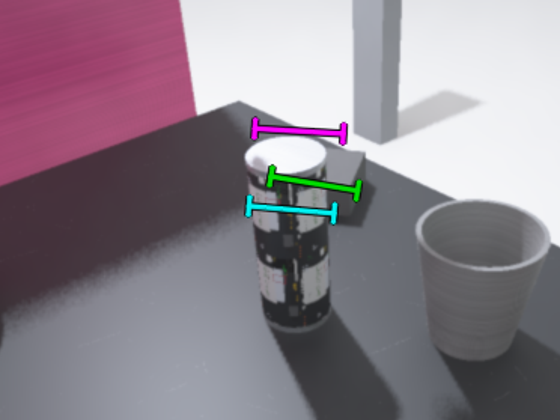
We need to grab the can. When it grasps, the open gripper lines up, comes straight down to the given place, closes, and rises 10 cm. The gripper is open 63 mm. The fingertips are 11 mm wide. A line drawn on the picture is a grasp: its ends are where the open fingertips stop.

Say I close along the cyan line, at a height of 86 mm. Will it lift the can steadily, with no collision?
Yes
